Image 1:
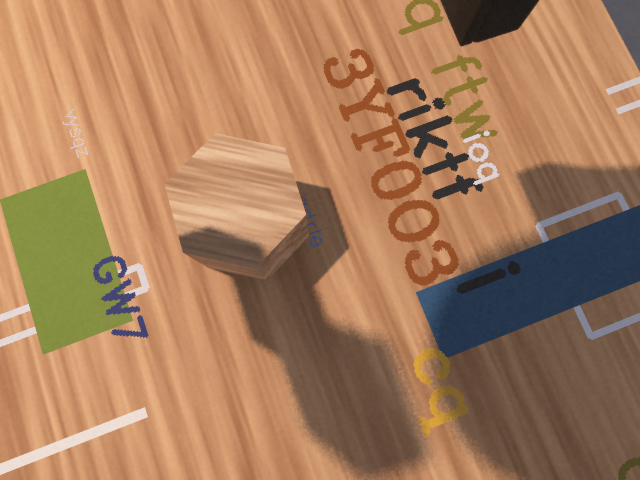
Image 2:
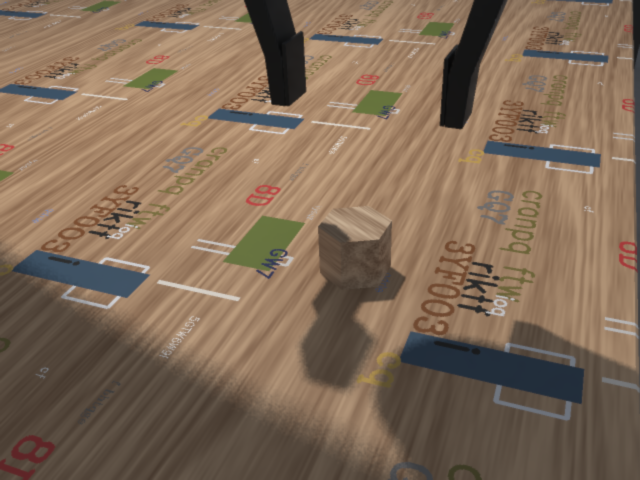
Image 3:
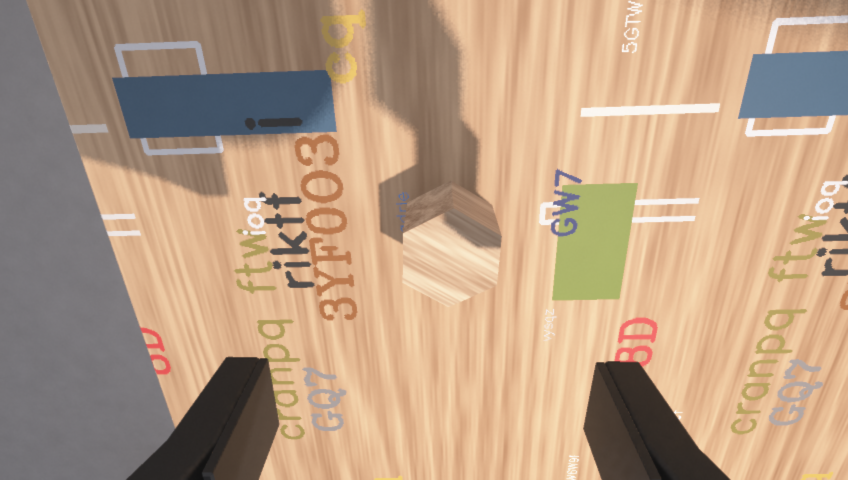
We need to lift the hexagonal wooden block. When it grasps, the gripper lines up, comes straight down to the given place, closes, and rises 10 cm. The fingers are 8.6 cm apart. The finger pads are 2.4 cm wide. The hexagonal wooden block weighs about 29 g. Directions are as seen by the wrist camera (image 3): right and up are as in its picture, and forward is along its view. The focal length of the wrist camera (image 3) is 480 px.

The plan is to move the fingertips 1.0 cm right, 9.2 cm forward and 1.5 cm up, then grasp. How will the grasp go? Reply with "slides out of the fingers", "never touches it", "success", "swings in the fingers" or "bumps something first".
slides out of the fingers

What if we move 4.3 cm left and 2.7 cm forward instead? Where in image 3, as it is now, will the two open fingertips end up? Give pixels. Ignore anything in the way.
(170, 366) and (429, 369)

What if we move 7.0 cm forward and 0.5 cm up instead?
(326, 327) and (531, 329)
